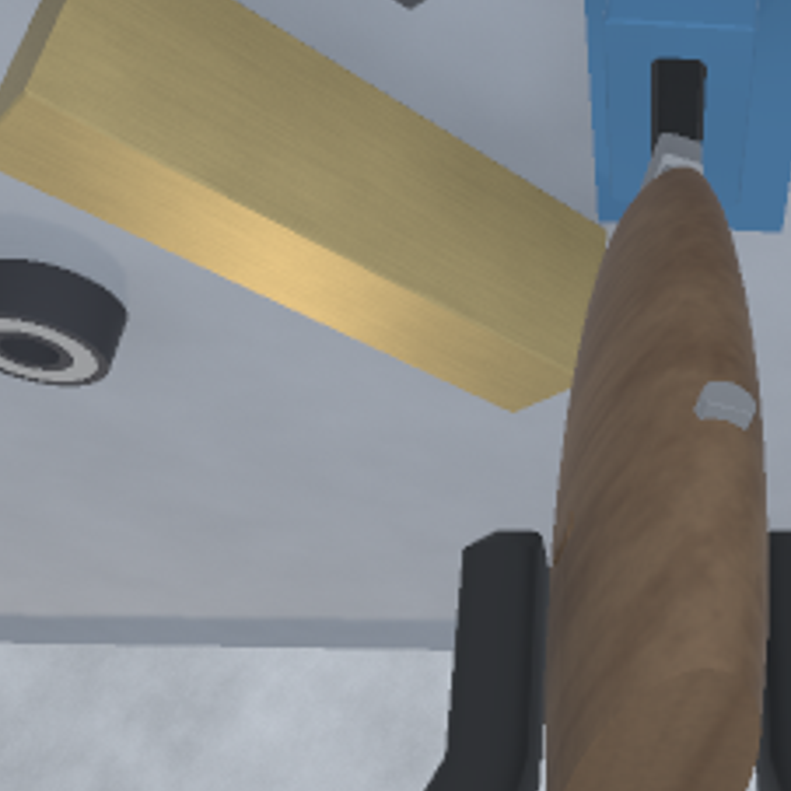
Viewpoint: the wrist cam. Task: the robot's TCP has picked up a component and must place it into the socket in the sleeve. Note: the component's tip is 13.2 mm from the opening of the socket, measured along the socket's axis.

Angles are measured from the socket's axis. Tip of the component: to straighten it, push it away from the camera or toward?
Toward

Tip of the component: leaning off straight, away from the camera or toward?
Away

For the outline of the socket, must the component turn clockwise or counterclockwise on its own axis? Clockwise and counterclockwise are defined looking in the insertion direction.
Counterclockwise

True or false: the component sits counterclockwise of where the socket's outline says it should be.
False.

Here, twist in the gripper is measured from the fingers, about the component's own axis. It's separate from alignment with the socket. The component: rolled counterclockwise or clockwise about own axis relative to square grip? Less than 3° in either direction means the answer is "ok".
Clockwise

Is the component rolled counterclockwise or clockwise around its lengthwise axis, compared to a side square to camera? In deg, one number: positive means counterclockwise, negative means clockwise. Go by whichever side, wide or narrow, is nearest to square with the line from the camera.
-18

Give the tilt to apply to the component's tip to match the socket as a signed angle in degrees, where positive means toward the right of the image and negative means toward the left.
+3°
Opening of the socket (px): (677, 123)
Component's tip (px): (652, 196)
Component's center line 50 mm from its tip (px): (651, 424)
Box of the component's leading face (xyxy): [618, 133, 688, 256]
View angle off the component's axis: 28°
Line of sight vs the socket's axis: 50°
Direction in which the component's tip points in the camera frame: [0.00, -0.53, 0.85]
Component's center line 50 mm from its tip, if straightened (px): (619, 546)
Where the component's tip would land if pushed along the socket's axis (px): (659, 122)
